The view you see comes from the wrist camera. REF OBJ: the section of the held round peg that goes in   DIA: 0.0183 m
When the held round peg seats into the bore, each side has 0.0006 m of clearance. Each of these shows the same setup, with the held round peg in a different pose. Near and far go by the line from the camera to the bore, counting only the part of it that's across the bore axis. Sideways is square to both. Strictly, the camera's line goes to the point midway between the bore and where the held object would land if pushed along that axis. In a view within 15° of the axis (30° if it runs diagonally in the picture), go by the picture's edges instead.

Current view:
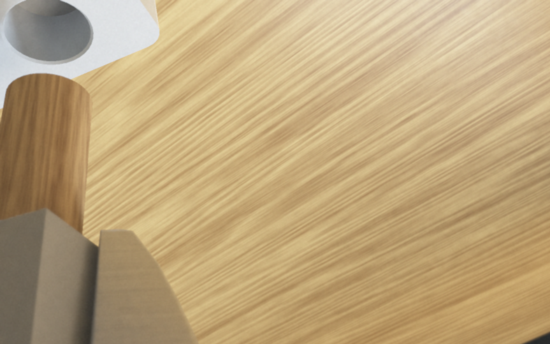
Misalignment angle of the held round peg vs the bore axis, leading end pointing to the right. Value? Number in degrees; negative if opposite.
6

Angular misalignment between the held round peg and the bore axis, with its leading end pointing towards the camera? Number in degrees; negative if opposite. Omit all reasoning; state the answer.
4
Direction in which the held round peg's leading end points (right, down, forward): [-0.11, -0.84, 0.53]

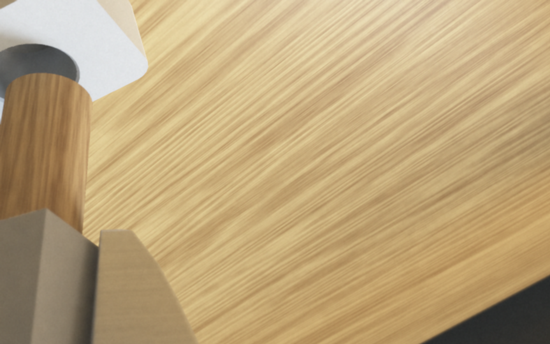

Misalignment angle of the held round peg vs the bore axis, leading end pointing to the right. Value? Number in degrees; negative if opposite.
13
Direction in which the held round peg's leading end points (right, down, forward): [-0.11, -0.84, 0.53]

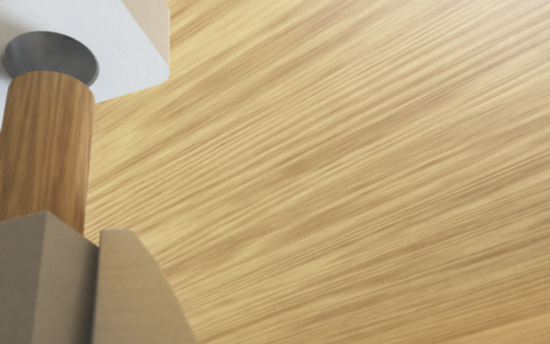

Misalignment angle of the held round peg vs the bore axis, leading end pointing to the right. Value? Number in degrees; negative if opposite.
0

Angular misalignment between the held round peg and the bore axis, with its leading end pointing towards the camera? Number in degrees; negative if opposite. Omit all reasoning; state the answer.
2
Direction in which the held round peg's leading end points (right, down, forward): [-0.09, -0.86, 0.51]

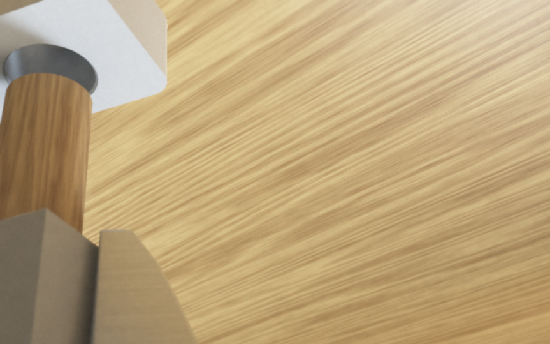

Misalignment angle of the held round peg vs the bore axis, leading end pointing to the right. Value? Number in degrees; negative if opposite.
0

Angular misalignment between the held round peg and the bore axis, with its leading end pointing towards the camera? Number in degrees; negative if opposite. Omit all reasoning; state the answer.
0
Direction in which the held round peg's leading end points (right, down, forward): [-0.11, -0.84, 0.53]

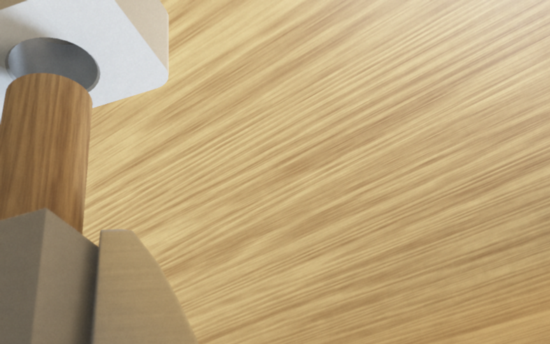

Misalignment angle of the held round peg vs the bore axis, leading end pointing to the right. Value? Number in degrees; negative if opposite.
0

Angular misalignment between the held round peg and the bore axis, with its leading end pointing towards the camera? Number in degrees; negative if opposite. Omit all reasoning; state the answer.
0
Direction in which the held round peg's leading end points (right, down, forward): [-0.11, -0.84, 0.53]

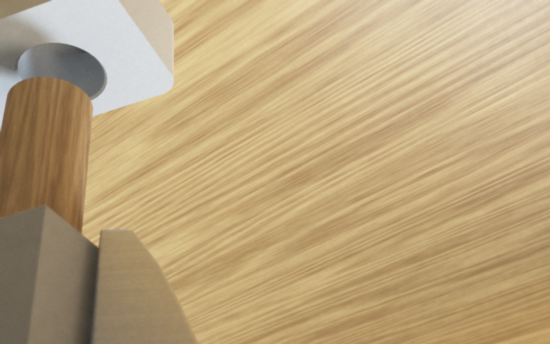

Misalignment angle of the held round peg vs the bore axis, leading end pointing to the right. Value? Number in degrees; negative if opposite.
0

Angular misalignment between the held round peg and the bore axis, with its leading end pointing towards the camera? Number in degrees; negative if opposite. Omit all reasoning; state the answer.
0
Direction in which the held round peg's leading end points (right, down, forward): [-0.11, -0.82, 0.56]

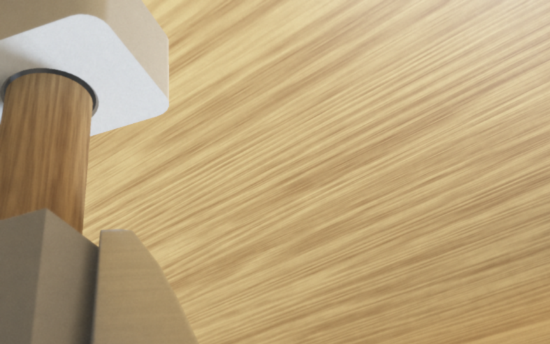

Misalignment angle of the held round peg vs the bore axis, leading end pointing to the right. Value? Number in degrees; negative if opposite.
1

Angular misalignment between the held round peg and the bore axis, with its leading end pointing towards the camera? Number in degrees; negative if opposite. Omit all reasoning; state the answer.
0
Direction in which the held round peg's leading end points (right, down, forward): [-0.11, -0.84, 0.53]

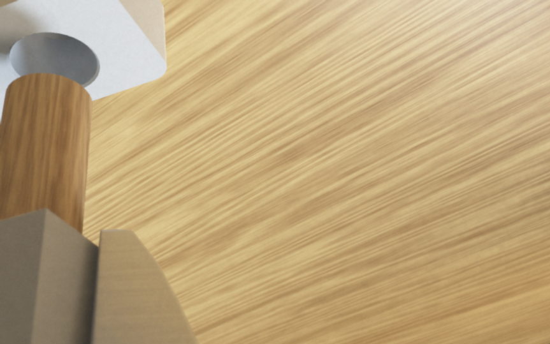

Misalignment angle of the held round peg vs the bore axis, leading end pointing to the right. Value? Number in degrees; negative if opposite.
2
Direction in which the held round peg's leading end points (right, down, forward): [-0.11, -0.84, 0.53]
